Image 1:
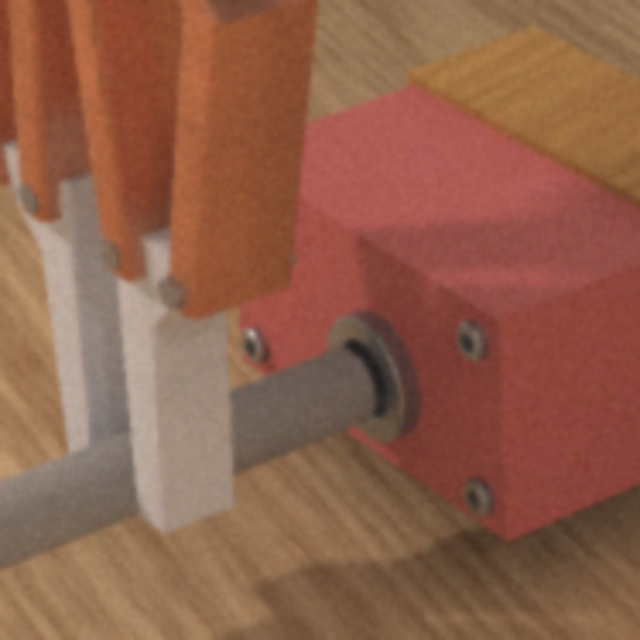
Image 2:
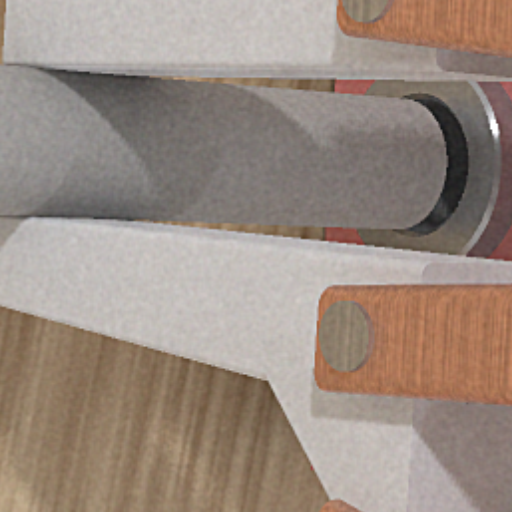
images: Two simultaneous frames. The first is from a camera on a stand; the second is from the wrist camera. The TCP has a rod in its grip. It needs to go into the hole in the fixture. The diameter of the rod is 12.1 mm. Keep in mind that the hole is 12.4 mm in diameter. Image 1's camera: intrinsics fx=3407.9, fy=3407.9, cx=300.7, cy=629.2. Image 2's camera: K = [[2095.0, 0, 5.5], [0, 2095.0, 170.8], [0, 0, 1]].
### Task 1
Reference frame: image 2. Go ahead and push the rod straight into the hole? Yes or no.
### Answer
Yes. It's lined up and straight, so push it straight in.
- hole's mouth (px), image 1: [362, 380]
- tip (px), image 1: [357, 382]
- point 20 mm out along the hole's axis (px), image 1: [253, 424]
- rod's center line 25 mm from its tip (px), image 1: [219, 438]
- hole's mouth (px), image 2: [415, 164]
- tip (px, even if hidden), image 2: [406, 164]
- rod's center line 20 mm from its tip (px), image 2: [240, 154]
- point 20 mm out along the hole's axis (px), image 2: [249, 154]
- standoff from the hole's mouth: 1.1 mm
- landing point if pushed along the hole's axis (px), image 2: [415, 165]
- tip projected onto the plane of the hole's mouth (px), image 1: [362, 380]
